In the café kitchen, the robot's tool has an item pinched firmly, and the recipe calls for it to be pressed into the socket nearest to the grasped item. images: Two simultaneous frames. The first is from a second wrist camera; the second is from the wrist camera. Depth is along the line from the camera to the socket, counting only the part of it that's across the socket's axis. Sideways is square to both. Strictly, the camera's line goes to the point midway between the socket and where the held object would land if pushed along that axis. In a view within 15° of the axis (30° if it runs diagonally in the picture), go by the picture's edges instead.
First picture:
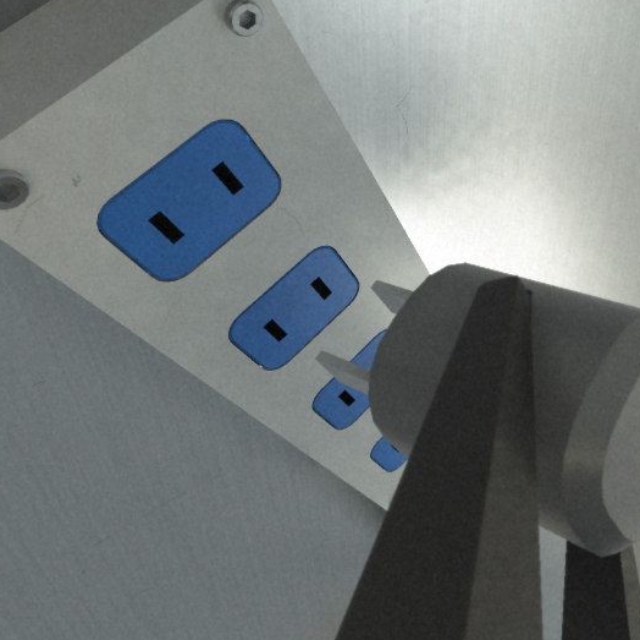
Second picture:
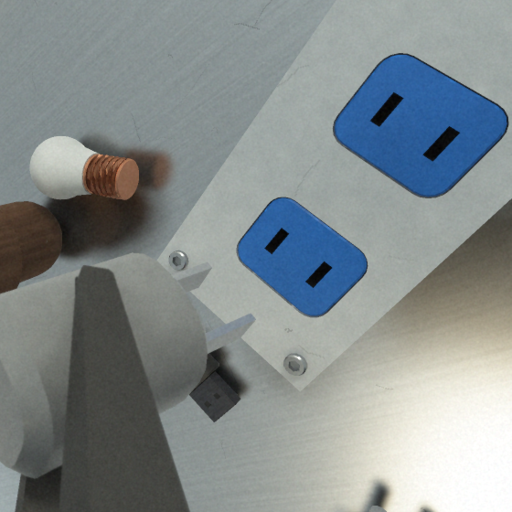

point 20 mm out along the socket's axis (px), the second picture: [269, 279]
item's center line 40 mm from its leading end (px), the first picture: [583, 415]
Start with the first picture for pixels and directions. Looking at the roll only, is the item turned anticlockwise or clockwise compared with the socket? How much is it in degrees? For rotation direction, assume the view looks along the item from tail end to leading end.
clockwise, 1°
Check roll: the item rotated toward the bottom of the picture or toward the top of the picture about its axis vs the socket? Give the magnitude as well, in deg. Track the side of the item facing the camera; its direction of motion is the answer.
up, 1°
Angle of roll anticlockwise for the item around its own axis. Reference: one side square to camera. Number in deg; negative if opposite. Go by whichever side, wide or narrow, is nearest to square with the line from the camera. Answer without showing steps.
-19
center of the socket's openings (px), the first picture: [198, 202]
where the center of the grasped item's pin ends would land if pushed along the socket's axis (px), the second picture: [293, 249]
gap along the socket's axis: 41.5 mm
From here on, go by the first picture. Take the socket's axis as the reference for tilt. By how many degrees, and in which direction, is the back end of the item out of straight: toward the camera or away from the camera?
13°, toward the camera
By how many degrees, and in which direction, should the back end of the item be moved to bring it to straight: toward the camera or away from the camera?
13°, away from the camera
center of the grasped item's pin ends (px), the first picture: [356, 329]
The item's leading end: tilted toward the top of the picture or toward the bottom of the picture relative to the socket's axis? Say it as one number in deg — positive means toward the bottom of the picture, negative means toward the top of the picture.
14
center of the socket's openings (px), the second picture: [297, 257]
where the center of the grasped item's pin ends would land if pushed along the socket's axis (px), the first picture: [210, 198]
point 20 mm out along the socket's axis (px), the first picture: [262, 261]
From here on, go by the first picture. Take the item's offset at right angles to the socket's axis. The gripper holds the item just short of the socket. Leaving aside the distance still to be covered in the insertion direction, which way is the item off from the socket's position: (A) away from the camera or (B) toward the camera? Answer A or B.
A
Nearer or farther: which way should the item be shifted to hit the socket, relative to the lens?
Nearer
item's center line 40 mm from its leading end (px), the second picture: [45, 372]
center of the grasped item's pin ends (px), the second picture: [225, 299]
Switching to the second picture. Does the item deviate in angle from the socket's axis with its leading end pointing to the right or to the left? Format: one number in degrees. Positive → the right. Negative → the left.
18
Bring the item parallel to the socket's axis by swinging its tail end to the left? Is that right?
no
